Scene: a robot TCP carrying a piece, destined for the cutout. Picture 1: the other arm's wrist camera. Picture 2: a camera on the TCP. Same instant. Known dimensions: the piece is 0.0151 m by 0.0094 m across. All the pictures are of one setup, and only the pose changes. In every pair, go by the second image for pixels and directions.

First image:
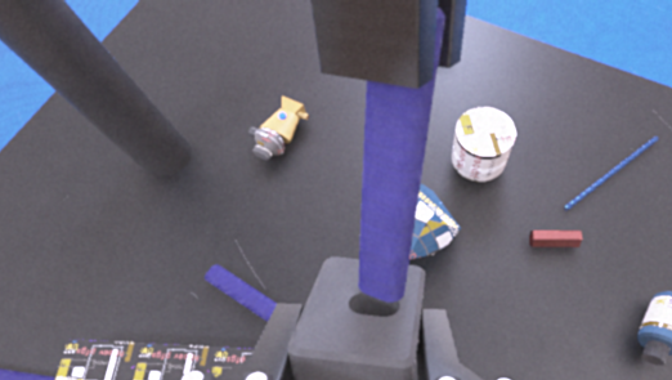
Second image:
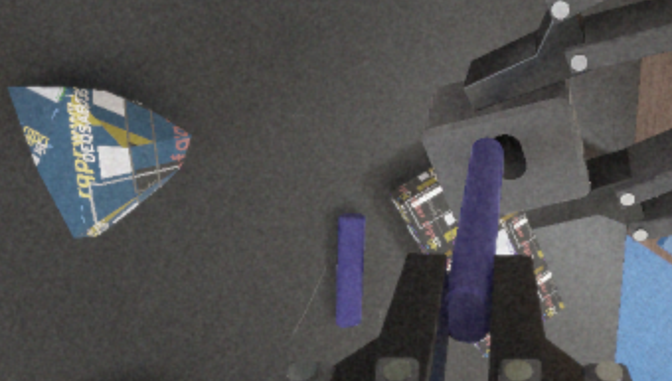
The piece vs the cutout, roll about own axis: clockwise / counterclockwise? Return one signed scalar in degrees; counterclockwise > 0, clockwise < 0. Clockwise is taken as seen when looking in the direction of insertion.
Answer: -17
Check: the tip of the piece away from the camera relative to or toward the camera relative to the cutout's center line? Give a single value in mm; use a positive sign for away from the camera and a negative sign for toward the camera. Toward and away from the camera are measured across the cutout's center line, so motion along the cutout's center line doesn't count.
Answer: 0.9
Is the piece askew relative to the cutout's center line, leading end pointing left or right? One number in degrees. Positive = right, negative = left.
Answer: 1
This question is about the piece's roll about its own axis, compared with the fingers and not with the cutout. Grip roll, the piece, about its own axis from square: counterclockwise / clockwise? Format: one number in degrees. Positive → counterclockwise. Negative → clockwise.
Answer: 0
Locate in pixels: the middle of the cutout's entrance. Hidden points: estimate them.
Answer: (507, 157)

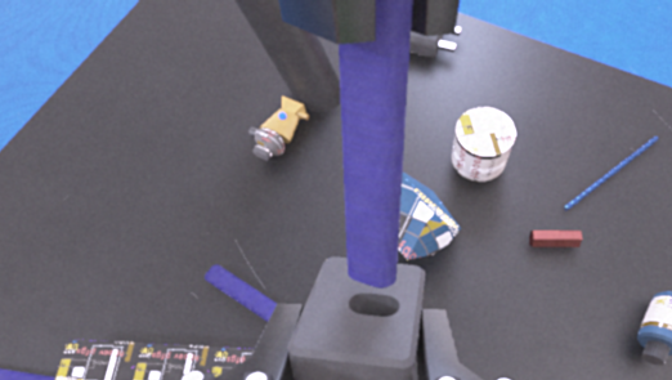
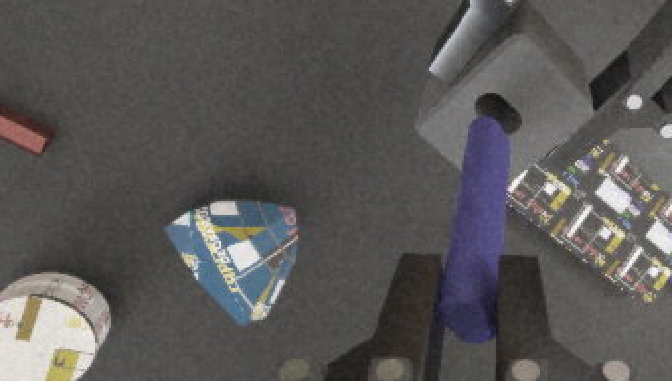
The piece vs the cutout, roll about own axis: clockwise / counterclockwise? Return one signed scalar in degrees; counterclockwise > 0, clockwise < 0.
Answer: -18
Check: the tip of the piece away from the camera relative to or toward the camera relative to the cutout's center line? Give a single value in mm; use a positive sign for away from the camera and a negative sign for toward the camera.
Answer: 4.1
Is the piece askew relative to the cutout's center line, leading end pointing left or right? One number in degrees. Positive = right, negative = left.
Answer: 1
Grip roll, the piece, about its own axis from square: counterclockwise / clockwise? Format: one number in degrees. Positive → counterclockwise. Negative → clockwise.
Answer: 27
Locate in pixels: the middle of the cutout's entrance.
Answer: (498, 114)

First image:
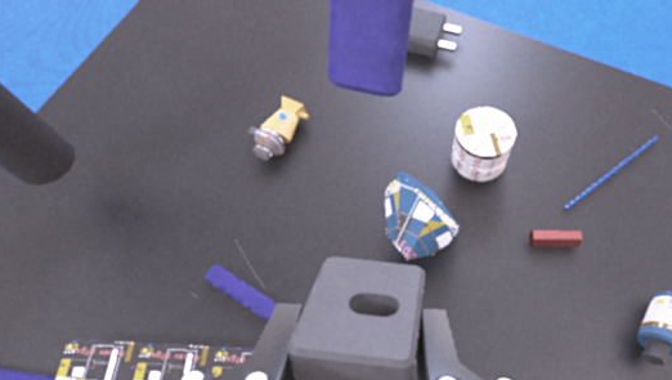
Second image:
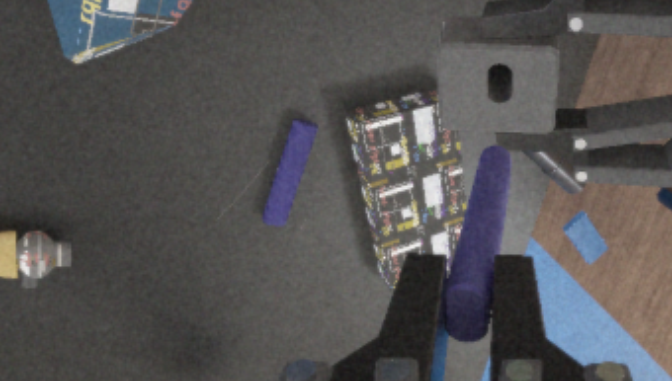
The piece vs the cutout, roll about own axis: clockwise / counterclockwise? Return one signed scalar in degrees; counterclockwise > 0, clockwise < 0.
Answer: 0
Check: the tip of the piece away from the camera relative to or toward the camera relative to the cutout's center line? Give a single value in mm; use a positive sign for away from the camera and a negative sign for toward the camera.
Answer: 2.2
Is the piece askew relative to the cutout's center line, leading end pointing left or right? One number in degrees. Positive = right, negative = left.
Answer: 4
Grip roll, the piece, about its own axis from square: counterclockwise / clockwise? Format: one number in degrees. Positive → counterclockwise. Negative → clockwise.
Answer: 0
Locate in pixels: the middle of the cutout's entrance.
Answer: (499, 83)
